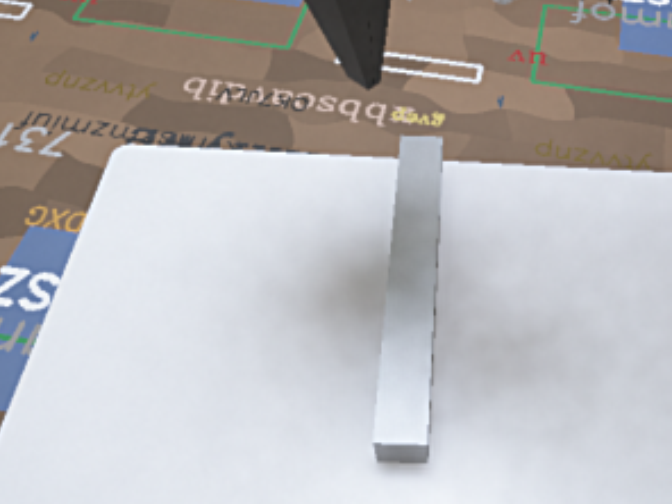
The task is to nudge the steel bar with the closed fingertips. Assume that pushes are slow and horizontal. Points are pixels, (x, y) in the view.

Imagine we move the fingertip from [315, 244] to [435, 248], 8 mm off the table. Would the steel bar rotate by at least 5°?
Yes
